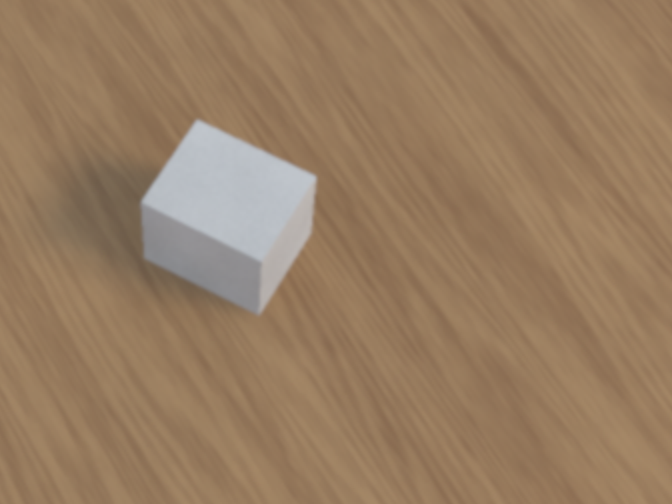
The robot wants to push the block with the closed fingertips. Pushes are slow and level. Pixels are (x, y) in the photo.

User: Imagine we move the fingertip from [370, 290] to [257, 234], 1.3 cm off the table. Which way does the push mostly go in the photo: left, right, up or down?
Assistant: left

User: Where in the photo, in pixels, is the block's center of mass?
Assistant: [228, 218]

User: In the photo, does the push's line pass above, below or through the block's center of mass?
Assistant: Through it

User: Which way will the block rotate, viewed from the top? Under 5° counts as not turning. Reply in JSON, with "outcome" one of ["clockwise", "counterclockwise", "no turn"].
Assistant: {"outcome": "no turn"}
